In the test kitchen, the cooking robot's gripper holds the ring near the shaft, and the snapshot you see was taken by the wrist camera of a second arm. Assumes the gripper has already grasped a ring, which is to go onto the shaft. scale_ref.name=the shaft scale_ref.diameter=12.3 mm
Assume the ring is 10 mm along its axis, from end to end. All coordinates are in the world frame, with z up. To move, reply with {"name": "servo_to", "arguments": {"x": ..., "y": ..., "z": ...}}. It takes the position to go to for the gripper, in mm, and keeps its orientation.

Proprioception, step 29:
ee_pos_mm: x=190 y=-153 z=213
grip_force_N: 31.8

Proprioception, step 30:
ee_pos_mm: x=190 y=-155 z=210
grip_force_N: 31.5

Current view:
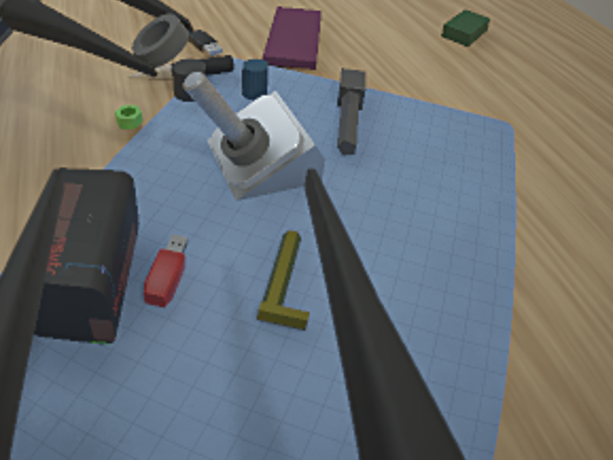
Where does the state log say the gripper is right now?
x=190 y=-155 z=210
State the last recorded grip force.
31.5 N
